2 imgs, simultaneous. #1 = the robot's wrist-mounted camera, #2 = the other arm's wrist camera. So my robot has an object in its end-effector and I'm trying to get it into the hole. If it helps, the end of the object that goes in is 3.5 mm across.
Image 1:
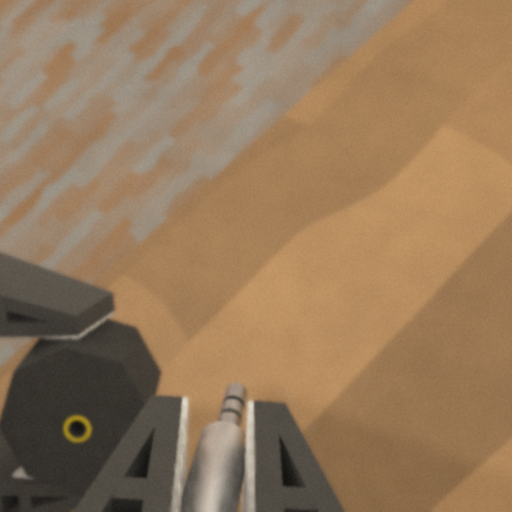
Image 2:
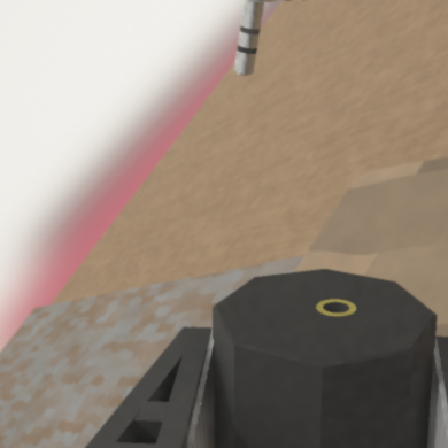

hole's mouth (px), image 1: [77, 428]
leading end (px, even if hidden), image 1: [237, 390]
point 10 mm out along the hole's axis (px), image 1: [67, 451]
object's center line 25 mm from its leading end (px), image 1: [211, 494]
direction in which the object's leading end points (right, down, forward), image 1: [0.19, -0.30, 0.94]
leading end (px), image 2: [243, 73]
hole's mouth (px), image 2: [336, 307]
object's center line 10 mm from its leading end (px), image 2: [251, 19]
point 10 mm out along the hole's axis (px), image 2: [338, 241]
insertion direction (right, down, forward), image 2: [-0.02, 0.97, 0.22]
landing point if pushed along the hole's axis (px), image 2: [243, 228]
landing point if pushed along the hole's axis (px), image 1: [236, 333]
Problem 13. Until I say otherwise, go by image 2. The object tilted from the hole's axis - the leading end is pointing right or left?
left
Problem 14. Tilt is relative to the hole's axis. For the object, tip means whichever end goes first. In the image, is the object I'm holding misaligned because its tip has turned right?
No
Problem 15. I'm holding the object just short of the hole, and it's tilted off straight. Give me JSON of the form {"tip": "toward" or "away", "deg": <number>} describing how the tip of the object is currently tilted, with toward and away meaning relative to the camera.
{"tip": "away", "deg": 9.8}
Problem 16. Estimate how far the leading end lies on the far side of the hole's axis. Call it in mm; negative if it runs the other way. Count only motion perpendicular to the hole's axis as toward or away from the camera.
35.4
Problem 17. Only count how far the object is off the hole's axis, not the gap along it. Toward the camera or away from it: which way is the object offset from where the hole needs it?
Away
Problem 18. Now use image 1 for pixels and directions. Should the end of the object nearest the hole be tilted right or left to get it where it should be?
left
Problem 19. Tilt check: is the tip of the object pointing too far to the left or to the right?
right
